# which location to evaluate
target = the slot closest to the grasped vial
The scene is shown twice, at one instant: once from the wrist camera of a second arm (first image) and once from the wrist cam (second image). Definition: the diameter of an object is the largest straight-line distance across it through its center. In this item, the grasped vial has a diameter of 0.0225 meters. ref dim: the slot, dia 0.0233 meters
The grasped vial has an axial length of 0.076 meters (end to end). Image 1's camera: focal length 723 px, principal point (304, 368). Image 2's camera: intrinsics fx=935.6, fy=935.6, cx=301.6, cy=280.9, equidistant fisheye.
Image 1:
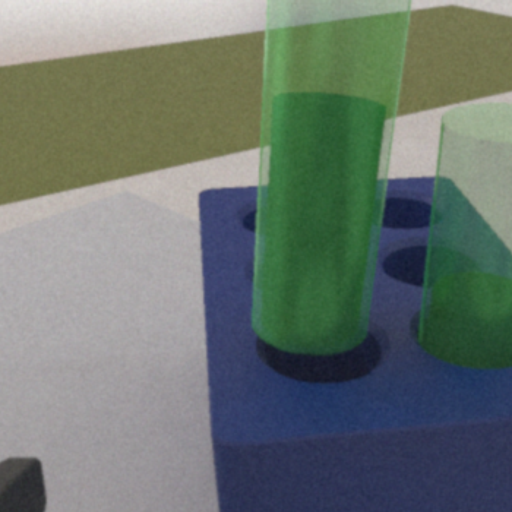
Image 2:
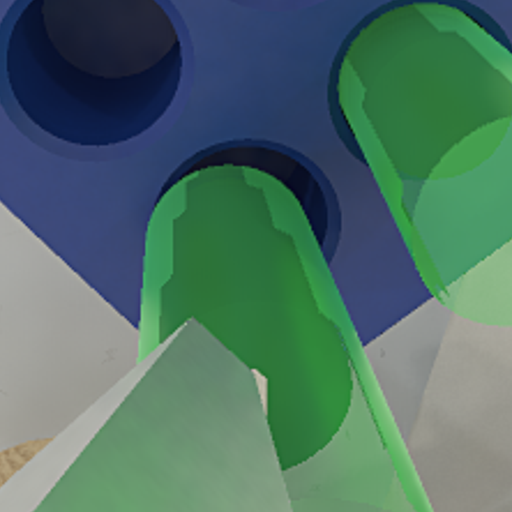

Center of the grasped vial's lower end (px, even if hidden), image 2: (227, 242)
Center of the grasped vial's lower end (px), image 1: (309, 330)
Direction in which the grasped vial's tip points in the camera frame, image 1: [-0.08, 0.86, 0.50]
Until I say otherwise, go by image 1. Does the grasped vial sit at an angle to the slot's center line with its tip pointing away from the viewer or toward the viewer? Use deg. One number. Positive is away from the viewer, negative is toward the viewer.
-5.5
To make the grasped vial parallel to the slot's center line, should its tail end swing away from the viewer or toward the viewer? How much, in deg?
5.5° toward
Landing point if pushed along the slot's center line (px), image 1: (308, 341)
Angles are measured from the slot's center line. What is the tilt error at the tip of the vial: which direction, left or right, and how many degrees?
Left, 4.5°
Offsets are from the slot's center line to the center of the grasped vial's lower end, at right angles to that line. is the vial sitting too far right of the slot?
no
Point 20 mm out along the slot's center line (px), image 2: (256, 300)
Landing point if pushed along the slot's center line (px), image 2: (227, 234)
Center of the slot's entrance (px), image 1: (323, 343)
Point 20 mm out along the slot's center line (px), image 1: (324, 251)
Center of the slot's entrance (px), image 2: (246, 228)
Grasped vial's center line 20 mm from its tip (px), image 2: (237, 299)
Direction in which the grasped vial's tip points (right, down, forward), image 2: [-0.13, -0.37, 0.92]
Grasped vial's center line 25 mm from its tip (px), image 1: (320, 206)
